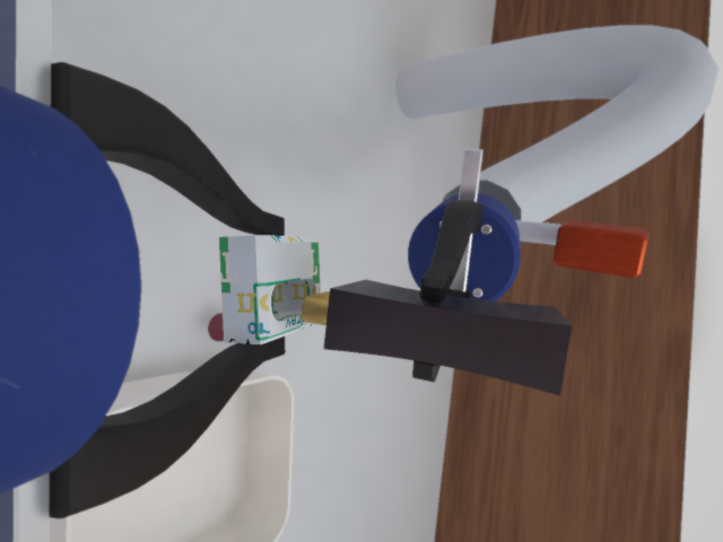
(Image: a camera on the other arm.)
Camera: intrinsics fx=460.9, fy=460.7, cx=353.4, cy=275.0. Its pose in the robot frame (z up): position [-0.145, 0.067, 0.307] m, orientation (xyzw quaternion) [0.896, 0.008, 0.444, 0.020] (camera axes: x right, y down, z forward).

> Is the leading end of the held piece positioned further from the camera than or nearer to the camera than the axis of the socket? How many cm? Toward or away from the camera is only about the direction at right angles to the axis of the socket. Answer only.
Further, 0.91 cm
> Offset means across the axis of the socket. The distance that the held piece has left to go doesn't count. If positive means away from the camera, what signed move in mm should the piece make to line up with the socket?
-9.1 mm
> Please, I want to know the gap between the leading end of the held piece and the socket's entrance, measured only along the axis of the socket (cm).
0.32 cm
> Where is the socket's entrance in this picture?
(295, 298)
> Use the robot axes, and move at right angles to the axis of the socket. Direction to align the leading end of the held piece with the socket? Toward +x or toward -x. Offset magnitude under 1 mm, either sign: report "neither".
-x
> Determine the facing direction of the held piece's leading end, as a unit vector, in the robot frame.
[-0.34, 0.10, -0.94]
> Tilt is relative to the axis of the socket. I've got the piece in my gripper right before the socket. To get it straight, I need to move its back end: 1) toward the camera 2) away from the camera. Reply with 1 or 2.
1
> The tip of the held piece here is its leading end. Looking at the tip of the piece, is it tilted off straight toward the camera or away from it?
Toward
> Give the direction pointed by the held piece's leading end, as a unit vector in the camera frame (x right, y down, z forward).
[-0.95, -0.14, 0.29]
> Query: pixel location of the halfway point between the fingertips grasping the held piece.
(427, 333)
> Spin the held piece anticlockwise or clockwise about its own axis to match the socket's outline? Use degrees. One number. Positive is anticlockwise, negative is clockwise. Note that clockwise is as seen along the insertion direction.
1
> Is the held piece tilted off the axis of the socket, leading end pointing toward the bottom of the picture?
No
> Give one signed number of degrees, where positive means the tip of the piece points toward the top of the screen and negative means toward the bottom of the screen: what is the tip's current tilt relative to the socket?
8
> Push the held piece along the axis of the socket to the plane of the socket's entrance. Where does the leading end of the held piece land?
(308, 305)
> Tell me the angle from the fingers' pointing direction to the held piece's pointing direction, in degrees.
90°
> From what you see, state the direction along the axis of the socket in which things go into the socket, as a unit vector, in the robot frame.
[-0.25, -0.05, -0.97]
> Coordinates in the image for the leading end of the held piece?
(316, 305)
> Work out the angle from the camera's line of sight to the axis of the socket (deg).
60°
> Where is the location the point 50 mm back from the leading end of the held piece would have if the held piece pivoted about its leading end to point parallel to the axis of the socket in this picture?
(456, 308)
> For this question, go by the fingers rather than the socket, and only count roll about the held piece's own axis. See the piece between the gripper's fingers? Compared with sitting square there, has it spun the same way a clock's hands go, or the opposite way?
It has spun the same way as a clock's hands, by 12°.
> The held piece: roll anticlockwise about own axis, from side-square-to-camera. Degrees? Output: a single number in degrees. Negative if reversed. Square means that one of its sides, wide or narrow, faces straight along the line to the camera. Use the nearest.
11
